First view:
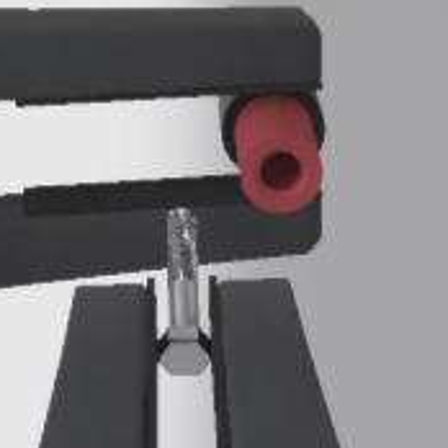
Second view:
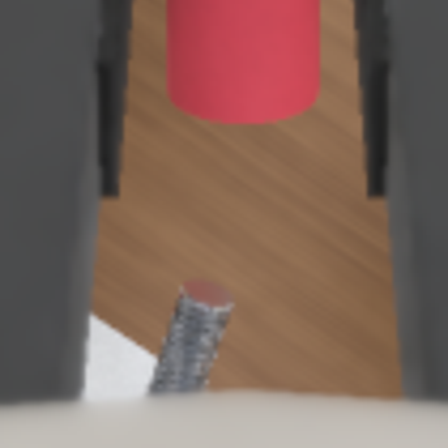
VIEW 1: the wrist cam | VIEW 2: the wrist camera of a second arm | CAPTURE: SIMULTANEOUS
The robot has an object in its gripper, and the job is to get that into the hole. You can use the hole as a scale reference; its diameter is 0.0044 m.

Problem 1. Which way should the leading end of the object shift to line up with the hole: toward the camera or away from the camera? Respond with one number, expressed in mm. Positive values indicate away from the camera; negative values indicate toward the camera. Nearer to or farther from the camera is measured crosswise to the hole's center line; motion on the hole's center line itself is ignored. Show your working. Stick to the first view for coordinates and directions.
The first view: tip at [181, 219], hole at [281, 174]
The second view: tip at [208, 293], hole at [243, 90]
Let g be the gap along the axis, d the offset away from the first view's camera, and s the offset to the right in the first view
s ≈ -10.6 mm
In the first view it looks 2.5 mm out along the axis: 0.35 g + 0.93 d + 0.08 s = 2.5
In the second view it looks 10.8 mm out along the axis: 0.9 g - 0.04 d - 0.43 s = 10.8
Solving: g = 7.0 mm, d = 1.0 mm
=> -1.0

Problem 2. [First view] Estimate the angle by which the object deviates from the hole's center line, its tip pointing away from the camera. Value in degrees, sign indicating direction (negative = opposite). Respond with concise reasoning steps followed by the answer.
If it were straight, the object would be seen about 21° from end-on
It's seen about 39° from end-on
Its rear end leans 39 - 21 = 18° away from the camera, so its tip points toward the camera
=> -18

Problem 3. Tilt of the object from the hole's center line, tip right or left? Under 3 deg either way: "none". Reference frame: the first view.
none
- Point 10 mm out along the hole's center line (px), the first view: [288, 209]
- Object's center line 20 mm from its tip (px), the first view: [184, 356]
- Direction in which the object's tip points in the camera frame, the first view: [0.00, -0.65, 0.76]
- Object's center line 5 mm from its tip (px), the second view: [181, 372]
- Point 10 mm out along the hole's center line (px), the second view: [243, 249]
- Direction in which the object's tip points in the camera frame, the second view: [0.30, -0.91, -0.30]
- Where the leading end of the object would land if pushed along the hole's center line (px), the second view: [207, 176]
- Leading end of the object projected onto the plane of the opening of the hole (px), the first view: [180, 194]
